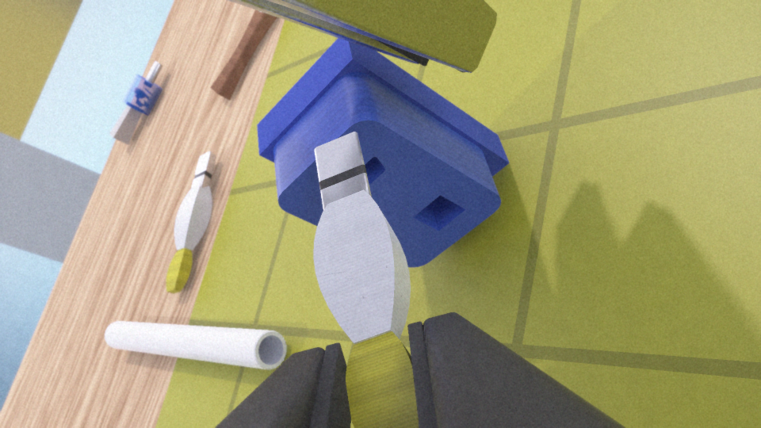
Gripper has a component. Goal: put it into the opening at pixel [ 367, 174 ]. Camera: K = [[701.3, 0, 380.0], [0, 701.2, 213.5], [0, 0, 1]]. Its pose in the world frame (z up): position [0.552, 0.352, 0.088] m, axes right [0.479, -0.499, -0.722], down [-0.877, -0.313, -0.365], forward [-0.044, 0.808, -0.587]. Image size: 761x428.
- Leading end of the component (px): (339, 146)
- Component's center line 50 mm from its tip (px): (379, 360)
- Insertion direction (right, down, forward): [-0.16, -0.74, 0.66]
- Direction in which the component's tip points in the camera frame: [-0.17, -0.73, 0.66]
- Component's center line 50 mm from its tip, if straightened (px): (378, 360)
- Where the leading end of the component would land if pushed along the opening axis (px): (337, 137)
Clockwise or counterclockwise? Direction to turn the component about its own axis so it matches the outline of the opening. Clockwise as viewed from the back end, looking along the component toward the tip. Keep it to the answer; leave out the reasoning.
Counterclockwise
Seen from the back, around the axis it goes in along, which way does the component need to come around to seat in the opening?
Counterclockwise
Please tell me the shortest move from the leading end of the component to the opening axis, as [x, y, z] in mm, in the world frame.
[-3.8, 2.4, -12.6]
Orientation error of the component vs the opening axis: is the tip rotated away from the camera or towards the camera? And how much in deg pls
0°
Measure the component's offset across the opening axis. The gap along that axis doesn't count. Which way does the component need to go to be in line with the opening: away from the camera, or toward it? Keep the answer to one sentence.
It needs to go away from the camera.
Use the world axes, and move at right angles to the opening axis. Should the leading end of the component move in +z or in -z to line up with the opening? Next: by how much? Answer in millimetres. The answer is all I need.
-z, 13 mm
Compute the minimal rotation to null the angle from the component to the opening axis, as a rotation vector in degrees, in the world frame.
[0, 0, 0]
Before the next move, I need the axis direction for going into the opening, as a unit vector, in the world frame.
[0.54, 0.84, 0.00]
